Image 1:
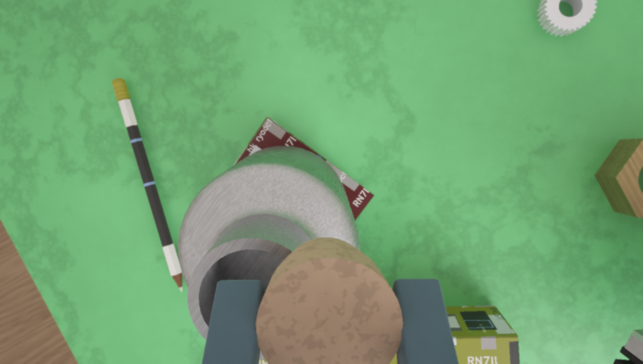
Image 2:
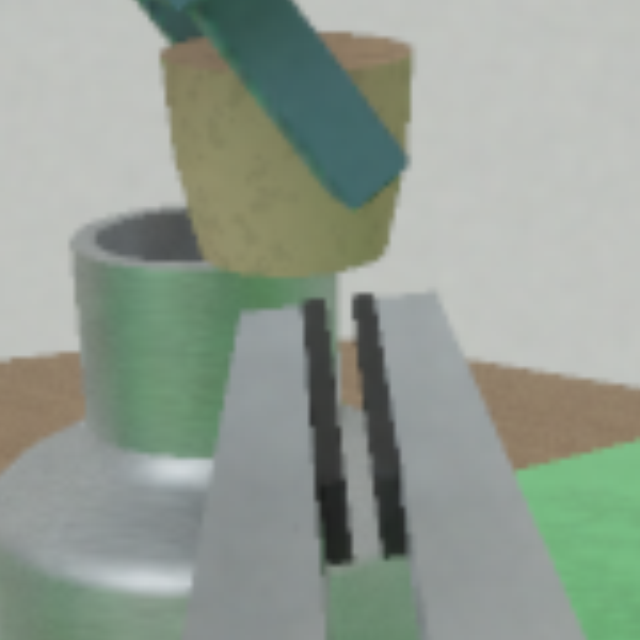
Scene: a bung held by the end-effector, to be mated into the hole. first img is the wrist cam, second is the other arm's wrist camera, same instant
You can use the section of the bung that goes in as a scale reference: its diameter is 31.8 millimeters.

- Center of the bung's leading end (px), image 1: [325, 279]
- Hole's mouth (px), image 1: [252, 300]
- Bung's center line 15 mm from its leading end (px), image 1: [327, 302]
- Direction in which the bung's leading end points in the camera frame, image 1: [-0.02, -0.18, 0.98]
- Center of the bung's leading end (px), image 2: [294, 249]
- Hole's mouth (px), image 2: [204, 233]
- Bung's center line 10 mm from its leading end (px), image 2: [292, 179]
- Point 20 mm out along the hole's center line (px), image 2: [196, 99]
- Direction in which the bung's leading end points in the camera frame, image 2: [0.00, 0.93, 0.38]
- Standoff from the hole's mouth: 0.22 cm
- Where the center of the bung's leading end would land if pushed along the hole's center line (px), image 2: [295, 264]
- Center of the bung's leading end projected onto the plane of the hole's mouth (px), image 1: [325, 276]
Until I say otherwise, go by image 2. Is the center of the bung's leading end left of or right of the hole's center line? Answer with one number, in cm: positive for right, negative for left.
1.29
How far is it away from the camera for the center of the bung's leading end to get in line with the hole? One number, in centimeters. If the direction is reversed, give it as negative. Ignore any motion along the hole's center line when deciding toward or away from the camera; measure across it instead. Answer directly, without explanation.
1.96
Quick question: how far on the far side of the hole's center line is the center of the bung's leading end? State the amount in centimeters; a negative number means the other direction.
-1.96
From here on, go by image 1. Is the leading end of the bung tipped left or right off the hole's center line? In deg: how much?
1° left
